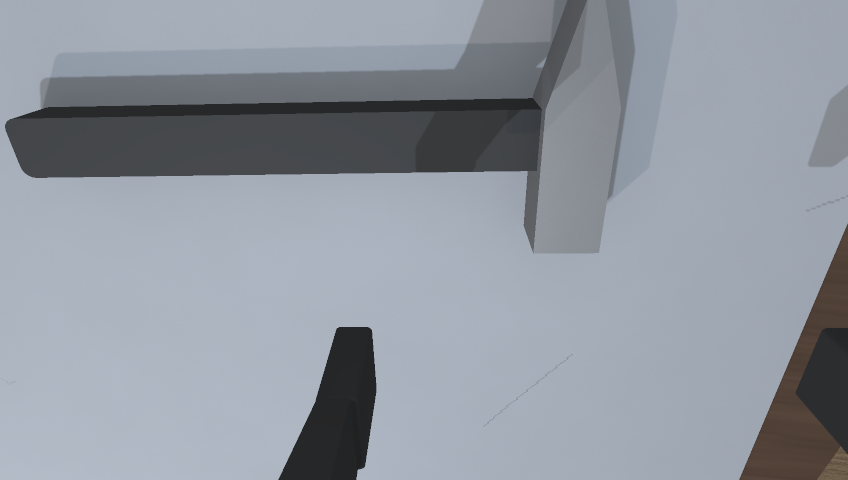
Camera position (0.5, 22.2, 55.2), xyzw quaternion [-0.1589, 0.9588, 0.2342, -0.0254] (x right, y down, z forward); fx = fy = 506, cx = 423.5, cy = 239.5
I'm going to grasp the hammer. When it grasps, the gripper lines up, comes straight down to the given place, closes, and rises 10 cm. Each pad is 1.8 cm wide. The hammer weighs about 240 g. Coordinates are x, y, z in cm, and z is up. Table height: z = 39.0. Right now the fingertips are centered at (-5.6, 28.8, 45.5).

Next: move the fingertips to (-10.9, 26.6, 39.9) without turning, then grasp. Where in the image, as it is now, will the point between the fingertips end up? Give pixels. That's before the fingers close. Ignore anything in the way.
(717, 241)

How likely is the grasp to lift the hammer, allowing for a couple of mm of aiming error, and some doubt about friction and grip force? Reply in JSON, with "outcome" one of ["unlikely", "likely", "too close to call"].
{"outcome": "unlikely"}
